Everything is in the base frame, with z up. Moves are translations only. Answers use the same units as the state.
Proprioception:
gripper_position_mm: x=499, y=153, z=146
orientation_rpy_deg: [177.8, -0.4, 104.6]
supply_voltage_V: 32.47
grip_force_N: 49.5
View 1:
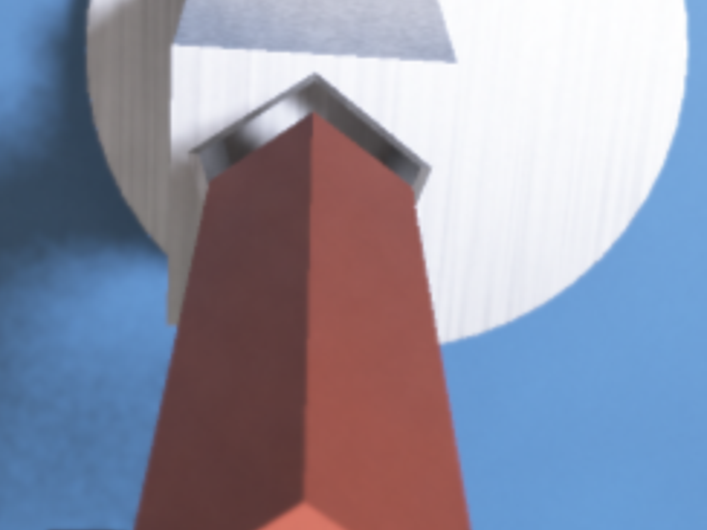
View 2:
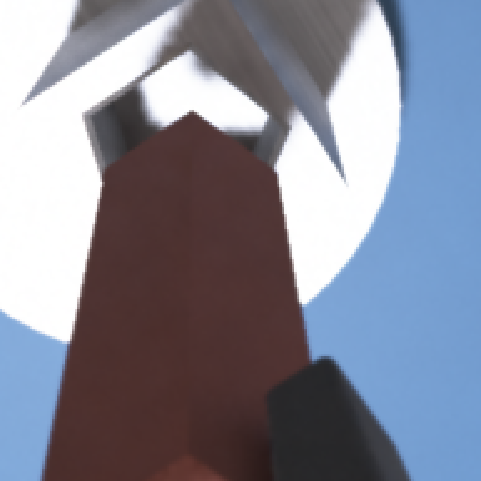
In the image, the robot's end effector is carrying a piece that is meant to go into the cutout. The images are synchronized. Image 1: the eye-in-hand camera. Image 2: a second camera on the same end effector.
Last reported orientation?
[177.8, -0.4, 104.6]
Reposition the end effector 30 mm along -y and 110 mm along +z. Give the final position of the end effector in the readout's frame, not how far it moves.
x=499, y=123, z=256
